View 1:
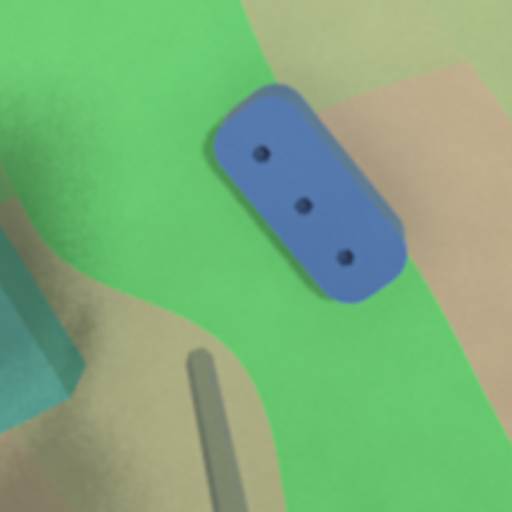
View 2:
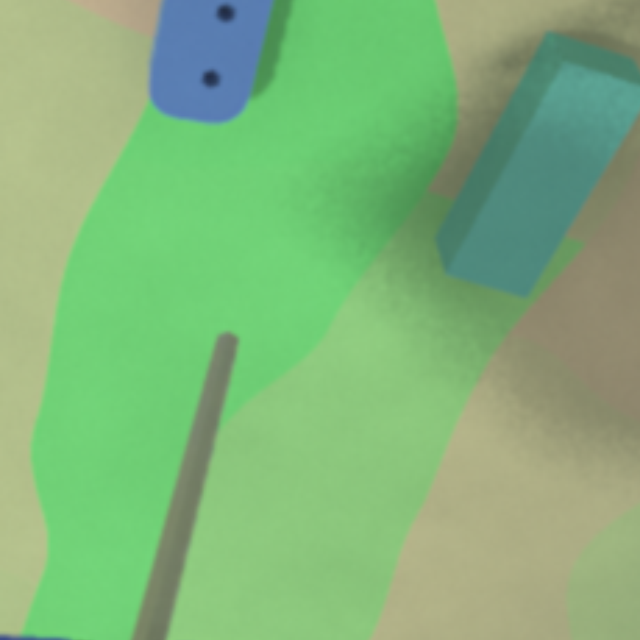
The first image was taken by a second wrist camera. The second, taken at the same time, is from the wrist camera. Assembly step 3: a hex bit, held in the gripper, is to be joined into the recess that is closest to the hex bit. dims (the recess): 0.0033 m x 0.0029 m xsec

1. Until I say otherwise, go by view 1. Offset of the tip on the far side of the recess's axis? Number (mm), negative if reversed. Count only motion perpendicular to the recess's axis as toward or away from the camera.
0.0

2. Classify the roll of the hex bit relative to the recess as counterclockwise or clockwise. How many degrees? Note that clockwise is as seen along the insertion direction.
Hard to tell from this view: probably between 12.0° clockwise and 20.0° counterclockwise. A closer look or another angle would help.

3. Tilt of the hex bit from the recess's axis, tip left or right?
Left
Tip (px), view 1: [199, 358]
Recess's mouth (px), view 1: [261, 154]
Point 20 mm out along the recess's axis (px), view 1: [248, 196]
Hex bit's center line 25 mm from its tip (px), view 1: [228, 498]
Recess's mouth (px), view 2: [211, 79]
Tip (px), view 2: [227, 341]
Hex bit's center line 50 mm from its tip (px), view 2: [162, 588]
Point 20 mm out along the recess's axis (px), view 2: [215, 139]
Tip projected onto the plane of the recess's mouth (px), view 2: [211, 79]
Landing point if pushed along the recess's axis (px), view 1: [261, 154]

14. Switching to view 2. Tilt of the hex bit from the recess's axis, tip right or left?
Right

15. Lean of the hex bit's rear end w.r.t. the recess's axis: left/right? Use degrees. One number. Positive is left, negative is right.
8.0
